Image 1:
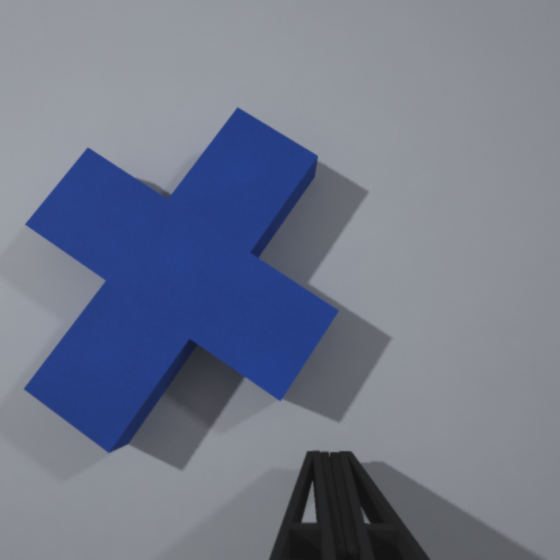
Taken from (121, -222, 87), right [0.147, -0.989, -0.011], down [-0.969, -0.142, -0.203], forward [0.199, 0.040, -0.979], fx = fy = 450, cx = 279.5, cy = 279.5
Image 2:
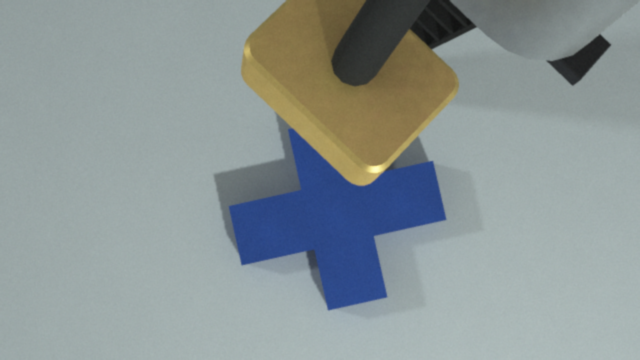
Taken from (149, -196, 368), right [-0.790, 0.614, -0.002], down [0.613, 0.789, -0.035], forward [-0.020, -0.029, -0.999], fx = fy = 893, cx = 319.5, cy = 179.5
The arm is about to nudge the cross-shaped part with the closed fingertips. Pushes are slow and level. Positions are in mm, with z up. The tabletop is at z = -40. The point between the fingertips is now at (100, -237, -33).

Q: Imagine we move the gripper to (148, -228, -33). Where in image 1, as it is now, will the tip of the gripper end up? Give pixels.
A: (320, 275)

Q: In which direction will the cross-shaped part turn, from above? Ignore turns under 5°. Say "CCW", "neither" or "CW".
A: CCW

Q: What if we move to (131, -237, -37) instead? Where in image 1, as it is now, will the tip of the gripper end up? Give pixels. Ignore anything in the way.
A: (341, 344)

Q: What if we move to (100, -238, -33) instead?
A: (333, 464)
